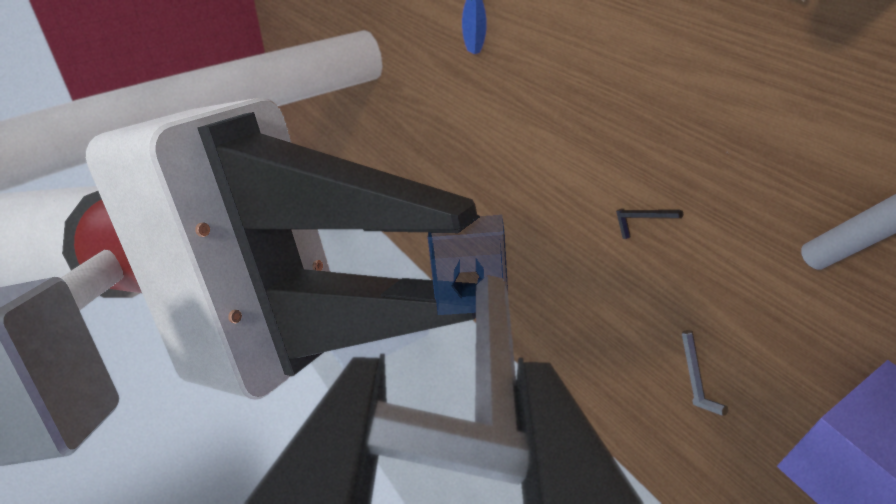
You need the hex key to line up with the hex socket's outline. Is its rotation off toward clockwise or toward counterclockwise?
It's off toward clockwise.
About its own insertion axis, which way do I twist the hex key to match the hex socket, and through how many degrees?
Counterclockwise, through 18 degrees.
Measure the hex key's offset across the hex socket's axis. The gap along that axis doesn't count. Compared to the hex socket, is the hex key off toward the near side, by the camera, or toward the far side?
Toward the near side, 6.1 mm.
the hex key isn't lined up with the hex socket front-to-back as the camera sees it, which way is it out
forward, toward the camera
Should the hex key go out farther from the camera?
Yes
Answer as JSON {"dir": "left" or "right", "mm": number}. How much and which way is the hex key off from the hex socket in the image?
{"dir": "right", "mm": 6.0}
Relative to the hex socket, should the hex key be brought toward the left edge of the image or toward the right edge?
It should be brought toward the left edge.
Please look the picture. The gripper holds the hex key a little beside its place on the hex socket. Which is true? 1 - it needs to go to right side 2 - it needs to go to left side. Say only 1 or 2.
2
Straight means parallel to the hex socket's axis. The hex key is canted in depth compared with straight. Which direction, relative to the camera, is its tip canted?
Away from the camera
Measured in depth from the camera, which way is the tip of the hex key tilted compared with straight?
Away from the camera
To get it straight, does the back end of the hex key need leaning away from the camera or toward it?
Away from the camera
